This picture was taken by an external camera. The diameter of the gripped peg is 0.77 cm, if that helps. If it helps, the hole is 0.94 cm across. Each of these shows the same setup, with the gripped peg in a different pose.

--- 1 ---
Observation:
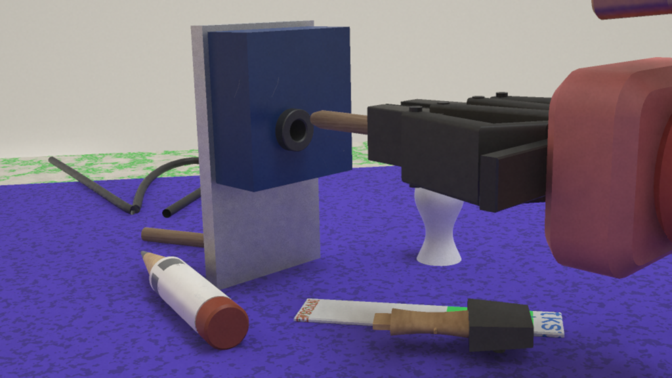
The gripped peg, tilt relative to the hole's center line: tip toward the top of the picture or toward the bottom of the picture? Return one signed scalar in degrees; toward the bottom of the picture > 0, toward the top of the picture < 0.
0
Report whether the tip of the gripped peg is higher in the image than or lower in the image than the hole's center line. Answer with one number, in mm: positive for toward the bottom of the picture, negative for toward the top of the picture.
-6
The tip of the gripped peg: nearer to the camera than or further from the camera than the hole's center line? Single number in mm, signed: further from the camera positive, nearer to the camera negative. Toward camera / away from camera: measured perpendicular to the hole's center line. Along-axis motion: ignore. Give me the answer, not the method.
-1
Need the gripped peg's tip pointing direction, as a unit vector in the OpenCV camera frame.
[-0.70, -0.15, 0.70]

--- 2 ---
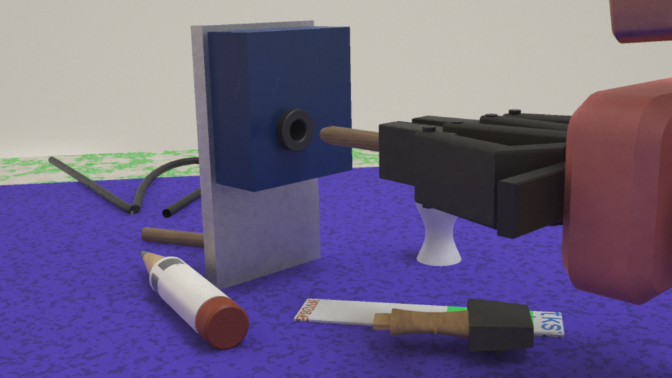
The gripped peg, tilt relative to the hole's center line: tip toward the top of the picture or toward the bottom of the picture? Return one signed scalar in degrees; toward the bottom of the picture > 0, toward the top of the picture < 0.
0
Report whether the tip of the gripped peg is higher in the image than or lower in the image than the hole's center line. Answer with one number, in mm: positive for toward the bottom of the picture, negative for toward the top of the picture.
0
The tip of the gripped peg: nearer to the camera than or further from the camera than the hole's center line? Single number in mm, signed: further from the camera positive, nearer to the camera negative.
0
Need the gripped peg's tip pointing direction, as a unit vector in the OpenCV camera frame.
[-0.70, -0.15, 0.70]
